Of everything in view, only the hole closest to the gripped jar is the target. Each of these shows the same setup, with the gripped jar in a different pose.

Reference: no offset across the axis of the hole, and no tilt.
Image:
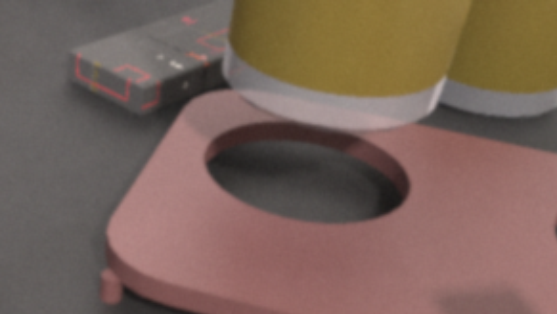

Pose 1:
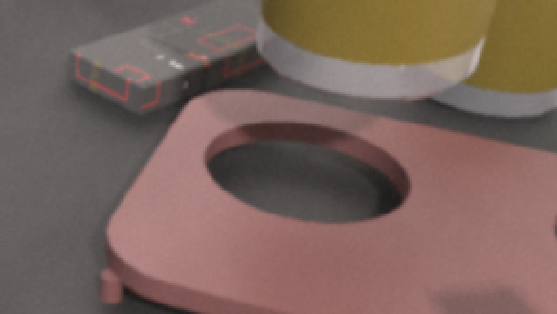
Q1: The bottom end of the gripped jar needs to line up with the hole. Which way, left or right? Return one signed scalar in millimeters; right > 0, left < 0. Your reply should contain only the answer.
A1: -6
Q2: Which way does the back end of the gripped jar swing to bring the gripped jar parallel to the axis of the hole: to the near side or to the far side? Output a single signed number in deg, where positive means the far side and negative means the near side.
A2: 3.2
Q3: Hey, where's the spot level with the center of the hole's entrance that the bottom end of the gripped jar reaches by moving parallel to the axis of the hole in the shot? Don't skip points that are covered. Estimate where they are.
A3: (333, 163)
